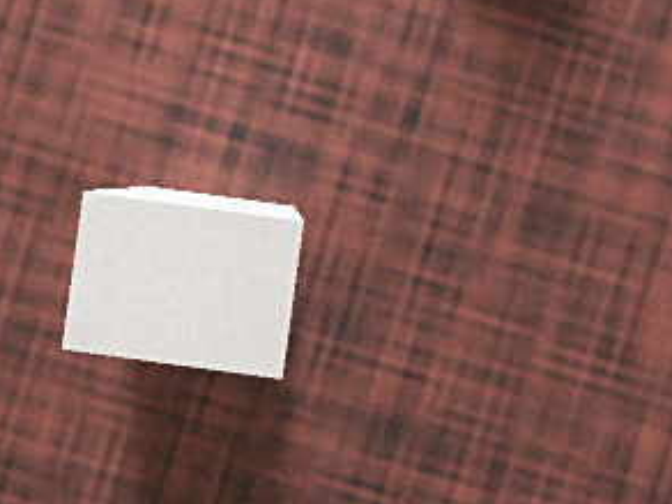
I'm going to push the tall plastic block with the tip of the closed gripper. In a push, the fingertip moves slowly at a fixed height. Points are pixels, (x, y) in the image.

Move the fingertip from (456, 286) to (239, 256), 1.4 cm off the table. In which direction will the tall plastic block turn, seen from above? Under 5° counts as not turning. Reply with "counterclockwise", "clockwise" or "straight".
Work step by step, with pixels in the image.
In the image, it goes mostly left.
The center of mass is at (201, 263). Projected to the push's height, it's at (210, 252).
The push's line passes through the center of mass.
Pushing left, through the center of mass, slides it with almost no turn.
Answer: straight
